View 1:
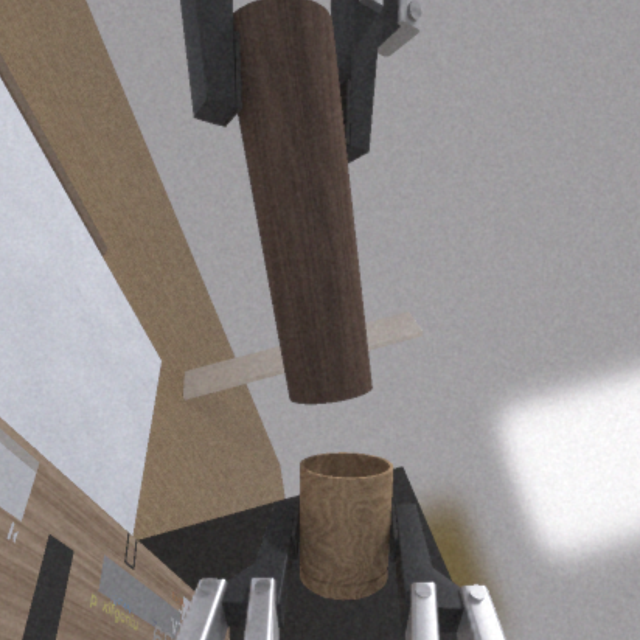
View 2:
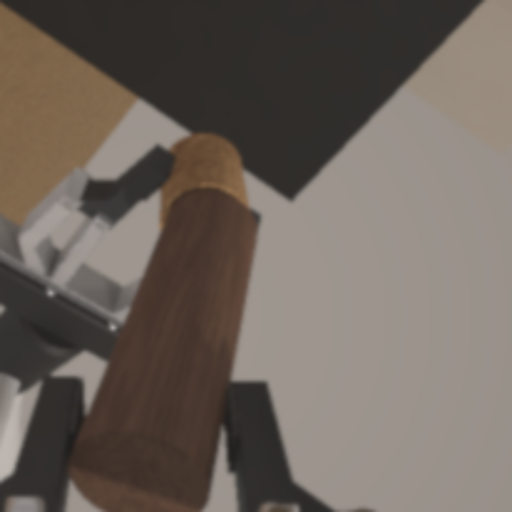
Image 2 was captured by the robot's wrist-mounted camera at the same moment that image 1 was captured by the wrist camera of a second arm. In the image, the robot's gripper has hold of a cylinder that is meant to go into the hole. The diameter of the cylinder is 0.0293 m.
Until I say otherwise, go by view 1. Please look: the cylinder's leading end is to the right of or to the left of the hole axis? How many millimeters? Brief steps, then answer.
Tip at (330, 392), hole at (346, 464)
Gap along the axis ≈ 23.4 mm
Pushed straight in, it lands at (329, 456)
Its miss has a component of 16.8 px left
Scale that way ≈ 2.82 px/mm
Offset = 16.8 / 2.82 = 6.0 mm
So: Left, 6.0 mm
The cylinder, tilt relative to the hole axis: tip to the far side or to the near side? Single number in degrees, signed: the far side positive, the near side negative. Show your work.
If it were straight, the cylinder would be seen about 83° from end-on
It's seen about 77° from end-on
Its tail end leans 83 - 77 = 6° to the near side, so its tip points to the far side
So: 6
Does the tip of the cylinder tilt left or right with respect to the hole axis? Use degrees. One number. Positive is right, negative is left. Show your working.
Tip at (330, 392)
50 mm back along its center line: (308, 234)
If it were straight, that would be at (333, 236)
The difference has a component of 24.7 px left
At about 3.18 px/mm, that's 24.7 / 3.18 = 7.8 mm
Its tail end leans asin(7.8 / 50) = 9° that way, so its tip points right
So: 9
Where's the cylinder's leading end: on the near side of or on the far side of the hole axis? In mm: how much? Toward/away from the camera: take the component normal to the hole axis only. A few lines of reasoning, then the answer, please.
View 1: tip at (330, 392), hole at (346, 464)
View 2: tip at (210, 232), hole at (205, 224)
Let g be the gap along the axis, d the offset away from view 1's camera, and s the offset to the right in view 1
s ≈ -5.9 mm
In view 1 it looks 25.0 mm out along the axis: 0.96 g + 0.28 d + 0.01 s = 25.0
In view 2 it looks 2.5 mm out along the axis: 0.51 g - 0.65 d + 0.57 s = 2.5
Solving: g = 23.4 mm, d = 9.3 mm
So: Far side, 9.3 mm
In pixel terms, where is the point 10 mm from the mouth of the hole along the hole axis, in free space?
(347, 435)
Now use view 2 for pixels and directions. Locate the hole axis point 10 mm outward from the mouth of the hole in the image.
(206, 239)
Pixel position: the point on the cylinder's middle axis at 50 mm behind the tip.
(181, 330)
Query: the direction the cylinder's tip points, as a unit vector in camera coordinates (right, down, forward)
[0.21, -0.60, 0.77]
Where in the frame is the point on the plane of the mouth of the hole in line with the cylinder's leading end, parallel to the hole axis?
(207, 196)
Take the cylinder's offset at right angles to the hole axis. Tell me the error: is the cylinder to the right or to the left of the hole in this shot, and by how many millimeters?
To the right, 1.6 millimeters
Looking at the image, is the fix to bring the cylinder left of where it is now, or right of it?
The fix is to bring it left.
